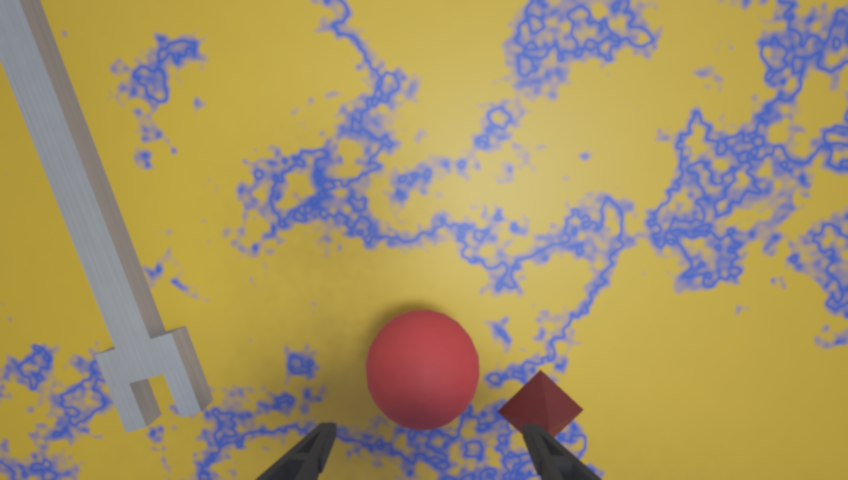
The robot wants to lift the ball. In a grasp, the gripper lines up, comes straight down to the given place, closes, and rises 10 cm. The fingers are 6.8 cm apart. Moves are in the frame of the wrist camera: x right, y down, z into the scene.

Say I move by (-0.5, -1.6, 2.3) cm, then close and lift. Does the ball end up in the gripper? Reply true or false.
true

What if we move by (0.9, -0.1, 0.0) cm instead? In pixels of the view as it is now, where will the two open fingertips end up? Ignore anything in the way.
(362, 425) and (548, 426)

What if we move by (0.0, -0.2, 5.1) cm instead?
(360, 373) and (496, 374)

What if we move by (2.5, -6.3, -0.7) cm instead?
(402, 259) and (599, 259)

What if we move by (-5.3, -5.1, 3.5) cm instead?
(240, 280) and (387, 280)

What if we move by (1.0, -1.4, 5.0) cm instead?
(380, 350) and (516, 351)

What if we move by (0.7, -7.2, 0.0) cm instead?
(356, 234) and (542, 234)

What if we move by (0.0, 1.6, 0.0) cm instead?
(336, 474) and (522, 475)

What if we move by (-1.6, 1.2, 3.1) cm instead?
(317, 421) and (468, 422)
